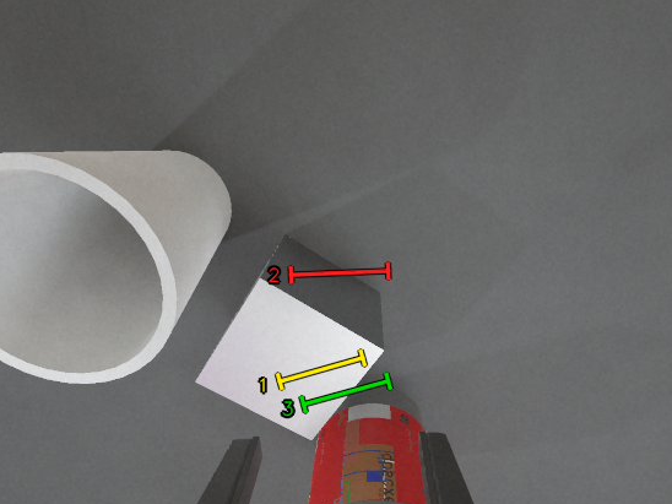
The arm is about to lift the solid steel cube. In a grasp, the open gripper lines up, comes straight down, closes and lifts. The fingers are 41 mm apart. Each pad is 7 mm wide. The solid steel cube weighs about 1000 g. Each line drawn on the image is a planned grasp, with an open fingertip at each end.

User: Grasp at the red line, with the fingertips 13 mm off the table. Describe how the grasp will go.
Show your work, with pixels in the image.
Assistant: Open fingertips: (291, 274) and (388, 271)
Way in: a finger hits the solid steel cube at (272, 323).
Answer: A finger hits the solid steel cube on the way in.
